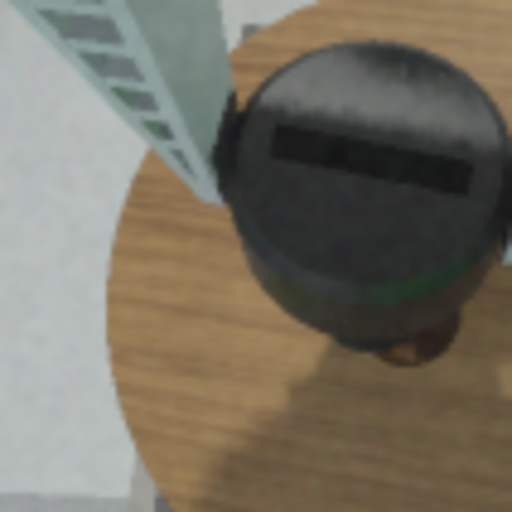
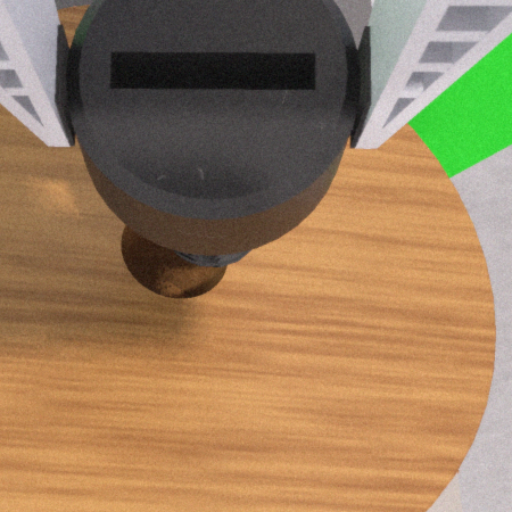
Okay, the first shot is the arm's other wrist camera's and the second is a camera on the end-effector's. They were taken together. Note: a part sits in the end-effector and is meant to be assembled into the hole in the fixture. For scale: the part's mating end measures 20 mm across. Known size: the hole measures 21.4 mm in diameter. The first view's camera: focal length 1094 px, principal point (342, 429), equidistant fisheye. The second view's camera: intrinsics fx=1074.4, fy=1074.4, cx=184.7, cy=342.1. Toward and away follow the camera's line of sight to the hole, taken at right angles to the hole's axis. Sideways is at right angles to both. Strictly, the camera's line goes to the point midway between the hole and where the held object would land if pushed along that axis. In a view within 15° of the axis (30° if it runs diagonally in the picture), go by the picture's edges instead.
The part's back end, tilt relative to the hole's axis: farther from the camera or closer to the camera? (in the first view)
closer
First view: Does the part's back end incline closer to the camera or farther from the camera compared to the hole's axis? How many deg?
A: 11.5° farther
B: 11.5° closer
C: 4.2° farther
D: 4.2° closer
B
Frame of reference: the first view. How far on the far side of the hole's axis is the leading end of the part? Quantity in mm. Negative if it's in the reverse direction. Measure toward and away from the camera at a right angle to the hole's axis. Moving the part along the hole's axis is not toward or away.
3.9
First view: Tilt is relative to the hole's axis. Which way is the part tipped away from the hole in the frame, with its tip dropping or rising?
dropping
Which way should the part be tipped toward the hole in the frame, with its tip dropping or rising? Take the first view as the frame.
rising
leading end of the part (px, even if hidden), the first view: (369, 302)
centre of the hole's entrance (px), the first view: (407, 312)
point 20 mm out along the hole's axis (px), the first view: (379, 302)
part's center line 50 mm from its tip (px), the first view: (370, 196)
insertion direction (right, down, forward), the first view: [0.30, -0.02, 0.95]
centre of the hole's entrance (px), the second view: (175, 249)
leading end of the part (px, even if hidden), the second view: (211, 217)
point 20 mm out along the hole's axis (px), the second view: (198, 194)
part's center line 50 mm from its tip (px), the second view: (212, 110)
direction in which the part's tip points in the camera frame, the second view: [0.02, 0.18, 0.98]
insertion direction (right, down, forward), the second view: [-0.22, 0.41, 0.89]
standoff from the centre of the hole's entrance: 13.0 mm
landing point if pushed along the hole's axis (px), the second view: (195, 251)
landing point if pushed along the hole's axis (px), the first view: (387, 309)
